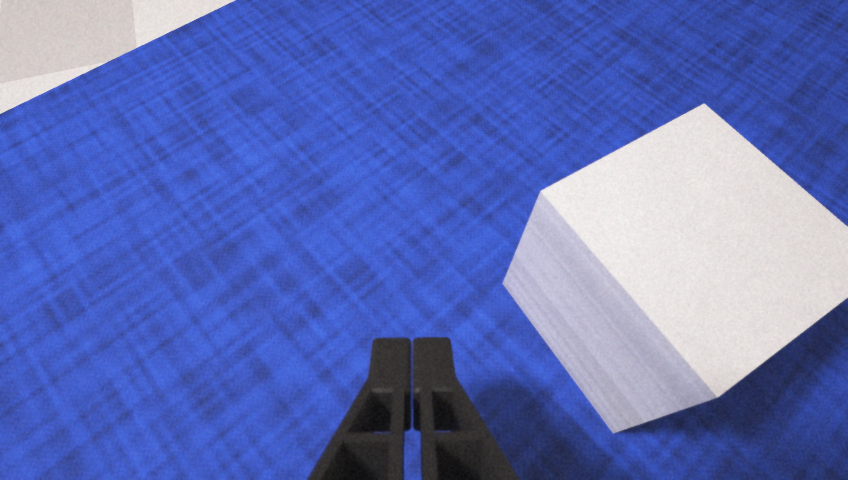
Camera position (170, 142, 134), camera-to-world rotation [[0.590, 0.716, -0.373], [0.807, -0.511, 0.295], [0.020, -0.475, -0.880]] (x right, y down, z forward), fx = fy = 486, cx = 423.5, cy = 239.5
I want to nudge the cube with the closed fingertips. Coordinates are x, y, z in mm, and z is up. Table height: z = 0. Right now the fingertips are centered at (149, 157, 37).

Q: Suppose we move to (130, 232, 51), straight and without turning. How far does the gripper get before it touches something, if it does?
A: About 34 mm

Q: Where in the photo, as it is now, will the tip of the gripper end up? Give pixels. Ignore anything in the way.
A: (623, 90)

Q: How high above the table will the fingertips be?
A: 51 mm
